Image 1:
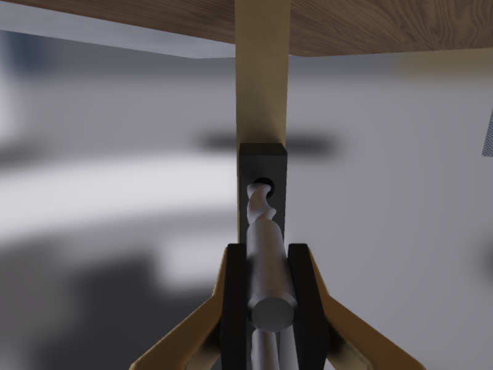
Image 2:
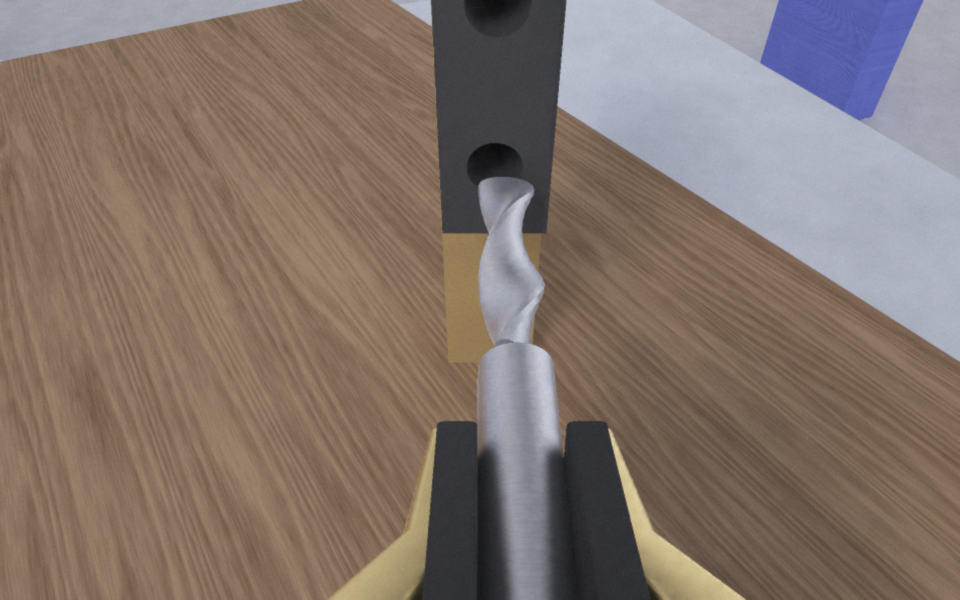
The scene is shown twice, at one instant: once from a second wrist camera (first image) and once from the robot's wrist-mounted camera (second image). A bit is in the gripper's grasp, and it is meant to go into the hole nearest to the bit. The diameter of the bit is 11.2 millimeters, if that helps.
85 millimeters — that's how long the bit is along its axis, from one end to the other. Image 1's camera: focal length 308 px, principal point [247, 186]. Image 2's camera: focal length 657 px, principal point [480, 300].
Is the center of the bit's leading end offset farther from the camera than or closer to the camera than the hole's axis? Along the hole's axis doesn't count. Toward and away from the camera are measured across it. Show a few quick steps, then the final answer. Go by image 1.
Image 1: leading end at [258, 188], hole at [263, 188]
Image 2: leading end at [506, 187], hole at [494, 168]
Let g be the gap along the axis, d the offset away from image 1's camera, and s the offset to the right in image 1
s ≈ -2.0 mm
In image 1 it looks -0.5 mm out along the axis: 0.32 g + 0.95 d + 0.02 s = -0.5
In image 2 it looks 3.9 mm out along the axis: 0.53 g - 0.85 d + 0.08 s = 3.9
Solving: g = 4.5 mm, d = -2.0 mm
So: closer

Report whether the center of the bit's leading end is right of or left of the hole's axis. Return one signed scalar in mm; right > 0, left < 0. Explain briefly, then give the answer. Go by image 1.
Leading end at [258, 188], hole at [263, 188]
Gap along the axis ≈ 4.5 mm
Pushed straight in, it lands at [258, 185]
Its miss has a component of 4.1 px left
Scale that way ≈ 2.05 px/mm
Offset = 4.1 / 2.05 = 2.0 mm
So: -2.0

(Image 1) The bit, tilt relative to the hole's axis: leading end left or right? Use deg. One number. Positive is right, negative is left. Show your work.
Leading end at [258, 188]
50 mm back along its center line: [264, 237]
If it were straight, that would be at [264, 237]
The difference has a component of 0.0 px left
At about 3.14 px/mm, that's 0.0 / 3.14 = 0.0 mm
Its tail end leans asin(0.0 / 50) = 0° that way
So: 0

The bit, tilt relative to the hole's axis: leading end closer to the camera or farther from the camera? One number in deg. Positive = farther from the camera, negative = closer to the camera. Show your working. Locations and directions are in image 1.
If it were straight, the bit would be seen about 18° from end-on
It's seen about 18° from end-on
Its tail end leans 18 - 18 = 0°
So: 0
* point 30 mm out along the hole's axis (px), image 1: [266, 212]
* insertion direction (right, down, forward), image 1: [0.00, -0.31, 0.95]
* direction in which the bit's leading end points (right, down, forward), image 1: [0.00, -0.31, 0.95]
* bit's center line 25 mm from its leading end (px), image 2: [510, 268]
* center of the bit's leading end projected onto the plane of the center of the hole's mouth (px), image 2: [505, 175]
